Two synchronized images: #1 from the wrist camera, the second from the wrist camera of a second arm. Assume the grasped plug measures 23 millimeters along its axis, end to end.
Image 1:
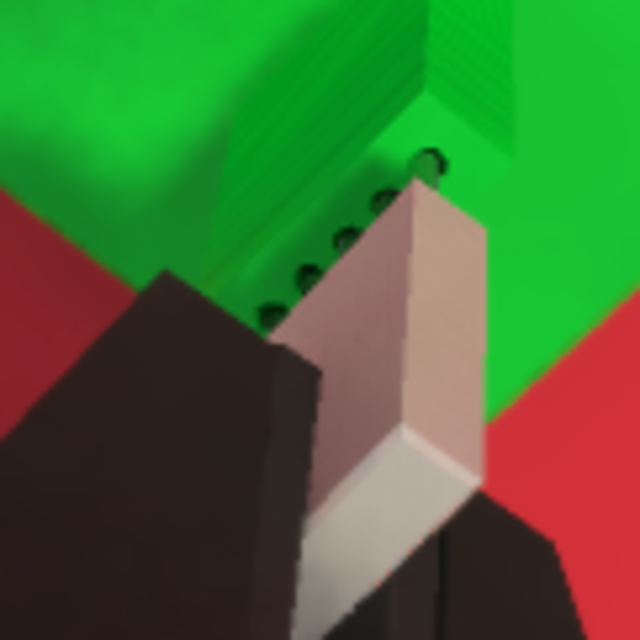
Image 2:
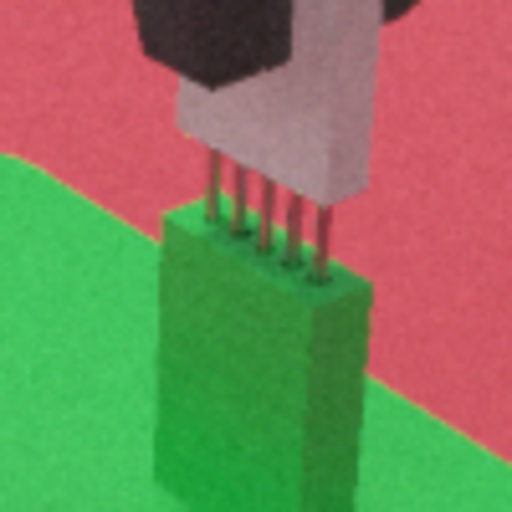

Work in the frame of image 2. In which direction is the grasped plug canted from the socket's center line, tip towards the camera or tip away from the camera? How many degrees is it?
0°
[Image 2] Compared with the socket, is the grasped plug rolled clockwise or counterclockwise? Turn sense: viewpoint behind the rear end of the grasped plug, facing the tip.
counterclockwise
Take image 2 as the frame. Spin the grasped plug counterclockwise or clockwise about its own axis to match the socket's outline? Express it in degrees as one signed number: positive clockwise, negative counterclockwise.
3
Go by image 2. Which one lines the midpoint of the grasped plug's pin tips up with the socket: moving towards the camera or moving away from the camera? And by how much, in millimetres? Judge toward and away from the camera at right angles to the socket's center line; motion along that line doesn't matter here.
0 mm
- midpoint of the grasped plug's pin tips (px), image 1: [351, 244]
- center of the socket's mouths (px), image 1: [349, 244]
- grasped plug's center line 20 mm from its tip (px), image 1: [321, 531]
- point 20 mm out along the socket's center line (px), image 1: [319, 530]
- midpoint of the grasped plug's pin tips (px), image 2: [265, 245]
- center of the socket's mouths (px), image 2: [266, 247]
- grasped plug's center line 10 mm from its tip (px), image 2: [274, 93]
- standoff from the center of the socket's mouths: 0 mm
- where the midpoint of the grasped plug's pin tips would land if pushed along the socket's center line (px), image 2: [265, 247]
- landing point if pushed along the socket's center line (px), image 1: [351, 242]
